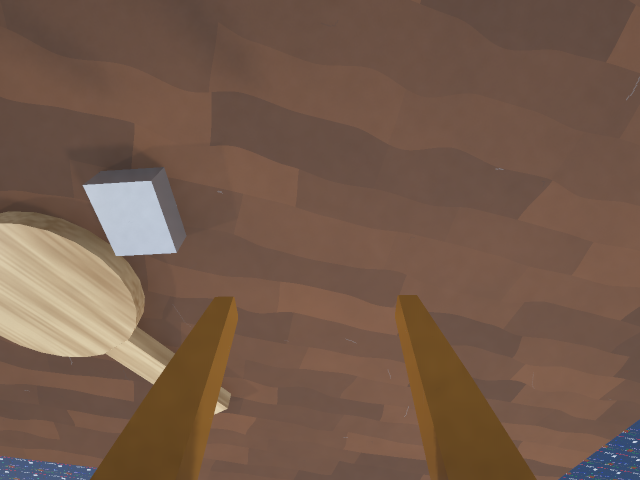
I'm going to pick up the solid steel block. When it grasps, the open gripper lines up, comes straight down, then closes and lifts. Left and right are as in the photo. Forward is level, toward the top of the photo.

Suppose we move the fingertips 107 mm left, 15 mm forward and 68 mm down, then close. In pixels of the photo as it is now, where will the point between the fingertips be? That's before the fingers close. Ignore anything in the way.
(113, 192)

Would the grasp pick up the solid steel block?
No.
